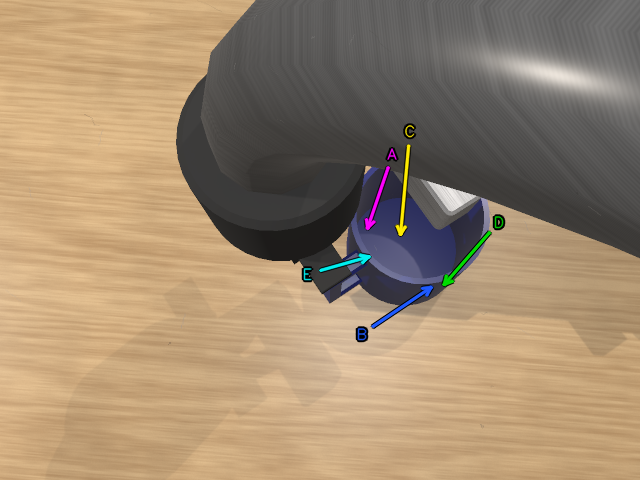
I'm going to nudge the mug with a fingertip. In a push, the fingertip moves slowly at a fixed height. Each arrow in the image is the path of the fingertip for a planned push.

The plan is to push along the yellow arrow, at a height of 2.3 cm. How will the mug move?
It slides along with almost no turn.
